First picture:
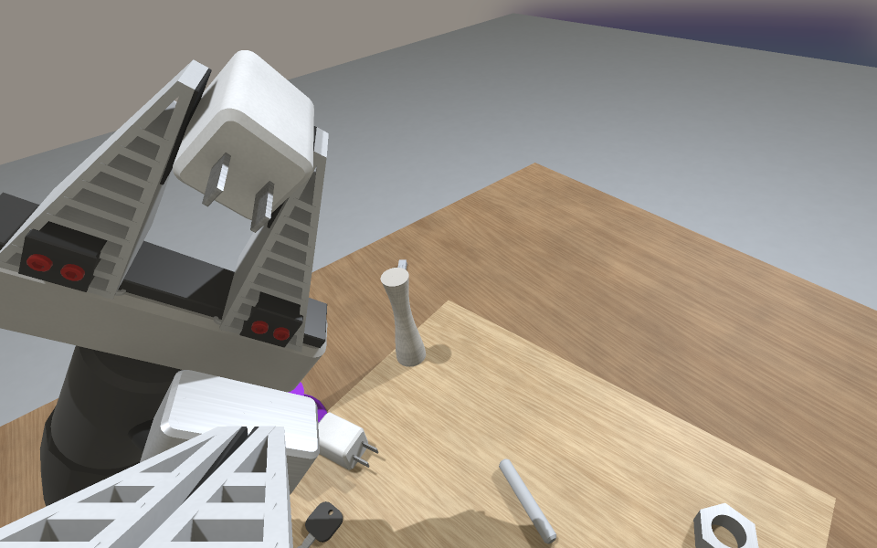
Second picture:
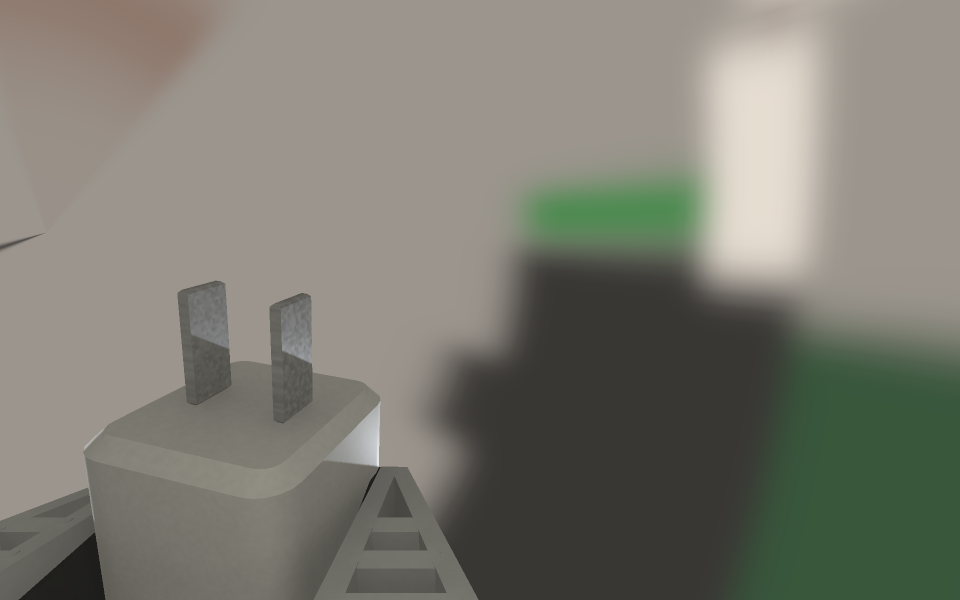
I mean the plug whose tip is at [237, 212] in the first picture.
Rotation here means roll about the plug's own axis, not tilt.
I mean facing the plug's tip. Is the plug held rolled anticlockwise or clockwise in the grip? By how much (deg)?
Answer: clockwise, 13.7°
